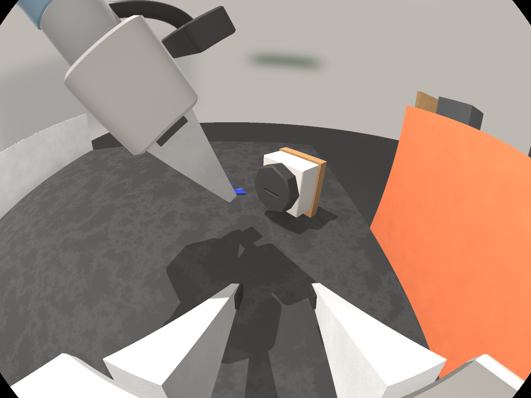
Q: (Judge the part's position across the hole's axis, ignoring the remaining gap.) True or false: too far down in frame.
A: False
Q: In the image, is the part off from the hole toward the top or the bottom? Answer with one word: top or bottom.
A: top
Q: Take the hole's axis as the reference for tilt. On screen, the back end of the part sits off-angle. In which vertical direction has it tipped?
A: Up
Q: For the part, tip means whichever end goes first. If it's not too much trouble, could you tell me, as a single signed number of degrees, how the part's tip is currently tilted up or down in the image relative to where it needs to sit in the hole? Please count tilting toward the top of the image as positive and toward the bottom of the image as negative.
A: -14.6°
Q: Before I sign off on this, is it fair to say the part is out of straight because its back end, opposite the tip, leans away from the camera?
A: No
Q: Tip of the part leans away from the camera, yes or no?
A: Yes
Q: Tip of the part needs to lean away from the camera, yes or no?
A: No
